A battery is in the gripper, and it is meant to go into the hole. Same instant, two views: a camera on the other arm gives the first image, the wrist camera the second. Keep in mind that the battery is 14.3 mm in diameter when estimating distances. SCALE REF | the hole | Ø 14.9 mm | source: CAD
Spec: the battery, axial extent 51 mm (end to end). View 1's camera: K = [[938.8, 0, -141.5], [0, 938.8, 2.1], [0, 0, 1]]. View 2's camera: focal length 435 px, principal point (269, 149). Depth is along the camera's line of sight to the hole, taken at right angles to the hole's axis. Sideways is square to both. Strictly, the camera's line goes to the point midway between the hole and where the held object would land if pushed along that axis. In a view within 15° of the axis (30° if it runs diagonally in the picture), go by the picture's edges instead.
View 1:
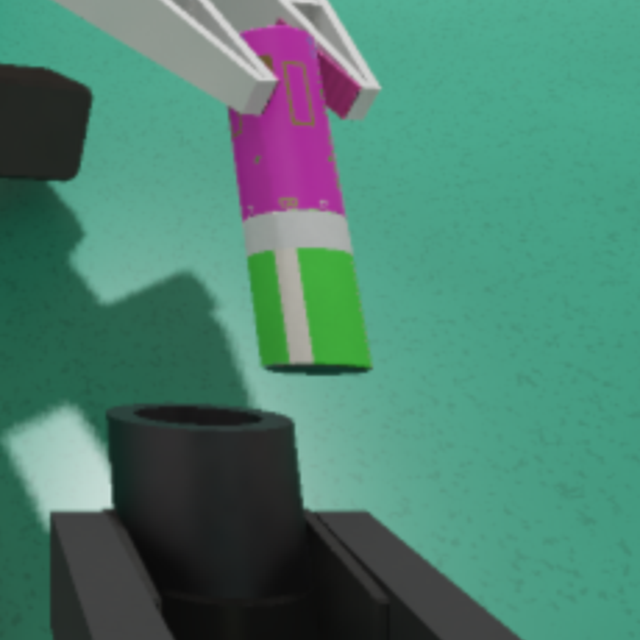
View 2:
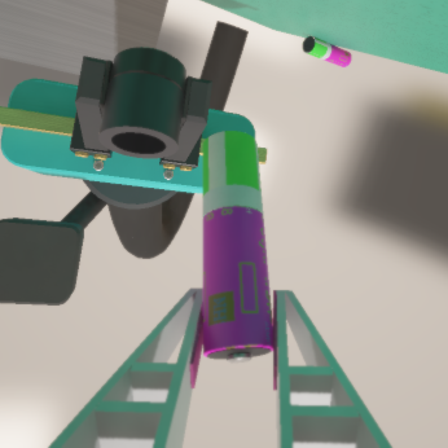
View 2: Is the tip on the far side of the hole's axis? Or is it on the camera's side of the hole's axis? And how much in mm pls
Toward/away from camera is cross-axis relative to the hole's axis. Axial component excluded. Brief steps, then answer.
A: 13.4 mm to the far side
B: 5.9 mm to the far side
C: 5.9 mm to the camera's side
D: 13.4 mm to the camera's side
View 2: tip at (230, 145), hole at (139, 143)
View 1: tip at (316, 370), hole at (197, 415)
Let g be the gap along the axis, d the offset away from view 2's camera, and s the offset to the right in view 2
s ≈ 24.1 mm
In view 2 it looks -3.0 mm out along the axis: 0.92 g + 0.39 d - 0.04 s = -3.0
In view 1 it looks 6.5 mm out along the axis: 0.99 g - 0.12 d + 0.06 s = 6.5
Solving: g = 3.5 mm, d = -13.4 mm
Answer: D
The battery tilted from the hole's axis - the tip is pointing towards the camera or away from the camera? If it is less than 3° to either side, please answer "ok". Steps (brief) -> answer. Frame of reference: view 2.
If it were straight, the battery would be seen about 66° from end-on
It's seen about 56° from end-on
Its back end leans 66 - 56 = 10° towards the camera, so its tip points away from the camera
Answer: Away
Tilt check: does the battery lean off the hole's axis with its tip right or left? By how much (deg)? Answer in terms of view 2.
Left, 4°
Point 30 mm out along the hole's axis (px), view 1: (175, 168)
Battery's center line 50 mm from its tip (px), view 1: (265, 43)
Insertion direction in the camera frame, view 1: [0.00, 0.96, -0.27]
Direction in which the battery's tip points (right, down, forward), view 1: [-0.05, 0.90, -0.44]
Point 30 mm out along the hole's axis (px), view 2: (122, 251)
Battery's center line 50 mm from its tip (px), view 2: (239, 354)
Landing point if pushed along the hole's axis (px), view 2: (230, 133)
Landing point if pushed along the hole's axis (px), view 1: (319, 397)
